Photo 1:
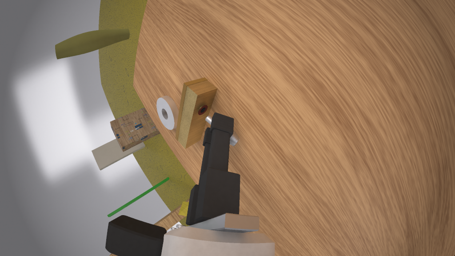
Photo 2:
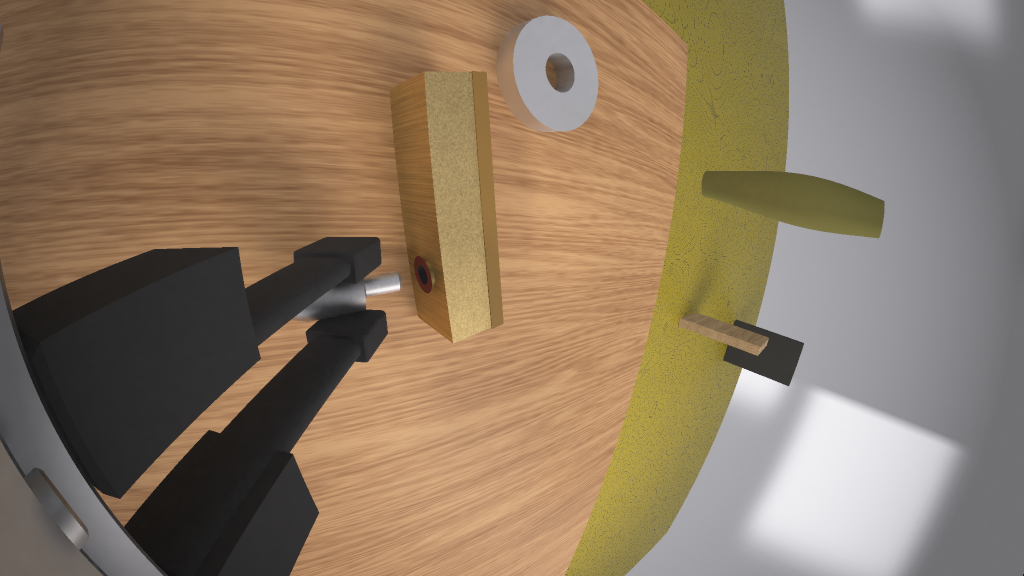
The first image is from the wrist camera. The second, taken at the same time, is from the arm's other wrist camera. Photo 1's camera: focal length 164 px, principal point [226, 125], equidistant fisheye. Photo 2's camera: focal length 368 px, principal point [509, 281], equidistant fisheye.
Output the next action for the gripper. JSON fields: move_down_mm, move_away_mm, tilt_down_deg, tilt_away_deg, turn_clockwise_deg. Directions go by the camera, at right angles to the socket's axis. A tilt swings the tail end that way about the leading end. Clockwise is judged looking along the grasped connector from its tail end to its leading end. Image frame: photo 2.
{"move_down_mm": 0.3, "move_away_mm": 2.4, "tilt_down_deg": 7, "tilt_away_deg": -6, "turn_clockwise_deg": 0}
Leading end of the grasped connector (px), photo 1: [206, 117]
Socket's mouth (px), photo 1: [203, 110]
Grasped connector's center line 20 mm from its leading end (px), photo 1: [224, 132]
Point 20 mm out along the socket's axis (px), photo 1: [218, 124]
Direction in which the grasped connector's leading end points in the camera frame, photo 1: [-0.76, -0.63, 0.17]
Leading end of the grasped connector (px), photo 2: [400, 280]
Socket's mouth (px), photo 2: [422, 274]
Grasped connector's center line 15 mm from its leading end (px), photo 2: [346, 290]
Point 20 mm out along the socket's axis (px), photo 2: [357, 295]
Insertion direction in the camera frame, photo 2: [0.77, -0.28, 0.57]
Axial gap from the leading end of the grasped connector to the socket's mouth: 7.9 mm
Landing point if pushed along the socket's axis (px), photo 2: [425, 272]
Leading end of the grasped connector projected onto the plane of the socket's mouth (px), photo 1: [200, 111]
